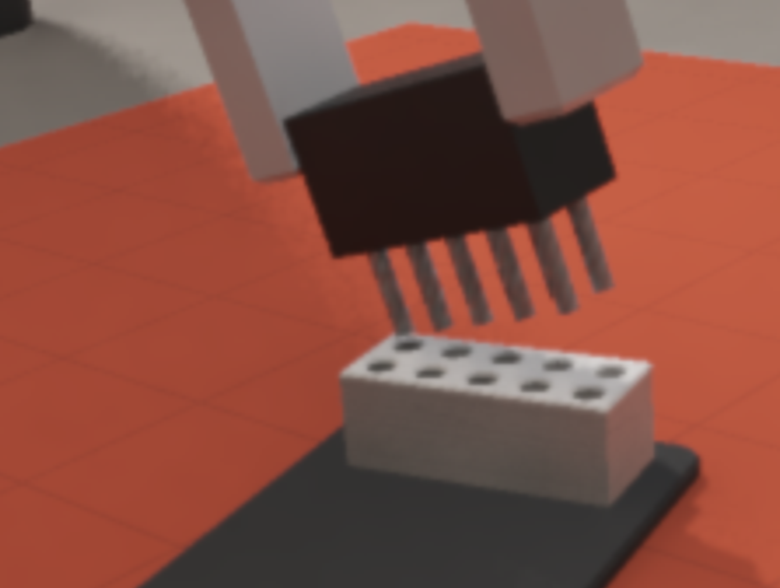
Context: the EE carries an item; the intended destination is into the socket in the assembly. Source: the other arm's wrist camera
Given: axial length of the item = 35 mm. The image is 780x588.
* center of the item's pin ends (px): (501, 312)
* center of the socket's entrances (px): (494, 367)
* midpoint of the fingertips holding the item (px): (438, 135)
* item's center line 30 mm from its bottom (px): (431, 107)
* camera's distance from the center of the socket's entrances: 26.1 cm
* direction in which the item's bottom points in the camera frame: [0.33, 0.89, 0.30]
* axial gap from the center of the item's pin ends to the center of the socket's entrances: 7 mm
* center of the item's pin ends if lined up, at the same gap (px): (491, 323)
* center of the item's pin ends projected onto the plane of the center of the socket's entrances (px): (503, 355)

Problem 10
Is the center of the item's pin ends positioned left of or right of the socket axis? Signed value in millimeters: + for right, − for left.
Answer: 1

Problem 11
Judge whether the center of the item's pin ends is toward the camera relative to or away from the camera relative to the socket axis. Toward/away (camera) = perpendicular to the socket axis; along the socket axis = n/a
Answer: away

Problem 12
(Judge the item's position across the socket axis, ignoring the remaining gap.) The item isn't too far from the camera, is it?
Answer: Yes, it is.

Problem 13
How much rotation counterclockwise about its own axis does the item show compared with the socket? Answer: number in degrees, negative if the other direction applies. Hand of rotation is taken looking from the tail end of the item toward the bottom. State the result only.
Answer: -14

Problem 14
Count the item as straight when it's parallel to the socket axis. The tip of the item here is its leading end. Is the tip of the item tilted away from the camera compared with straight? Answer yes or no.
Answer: no

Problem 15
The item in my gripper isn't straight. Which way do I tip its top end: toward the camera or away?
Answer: Toward the camera.

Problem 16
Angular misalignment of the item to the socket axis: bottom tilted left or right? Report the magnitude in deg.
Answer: right, 16°

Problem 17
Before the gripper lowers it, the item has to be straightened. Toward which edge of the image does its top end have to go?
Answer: Right
